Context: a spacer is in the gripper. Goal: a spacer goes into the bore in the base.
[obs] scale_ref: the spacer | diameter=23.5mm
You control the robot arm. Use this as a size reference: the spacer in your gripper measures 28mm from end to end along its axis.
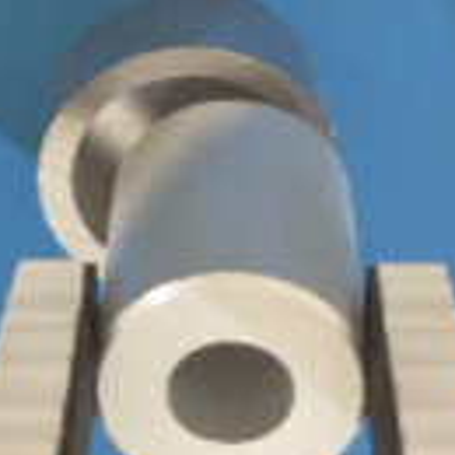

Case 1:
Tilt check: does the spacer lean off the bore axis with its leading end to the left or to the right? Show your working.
Leading end at (231, 202)
20 mm back along its center line: (230, 333)
If it were straight, that would be at (244, 332)
The difference has a component of 13.6 px to the left
At about 11.39 px/mm, that's 13.6 / 11.39 = 1.2 mm
Its rear end leans asin(1.2 / 20) = 3° that way, so its leading end points to the right
Final answer: Right

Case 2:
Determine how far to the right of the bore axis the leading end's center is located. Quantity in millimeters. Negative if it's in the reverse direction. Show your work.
Leading end at (231, 202), bore at (189, 179)
Gap along the axis ≈ 3.2 mm
Pushed straight in, it lands at (230, 184)
Its miss has a component of 39.6 px to the right
Scale that way ≈ 9.9 px/mm
Offset = 39.6 / 9.9 = 4.0 mm
Final answer: 4.0
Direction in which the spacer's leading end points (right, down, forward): [0.02, -0.42, 0.91]
